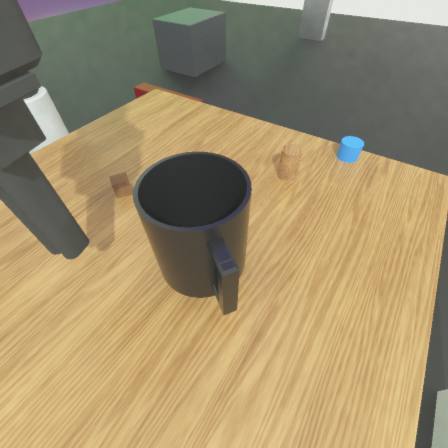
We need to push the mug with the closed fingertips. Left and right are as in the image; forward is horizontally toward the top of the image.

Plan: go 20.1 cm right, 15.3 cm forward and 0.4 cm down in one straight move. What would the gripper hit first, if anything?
The mug
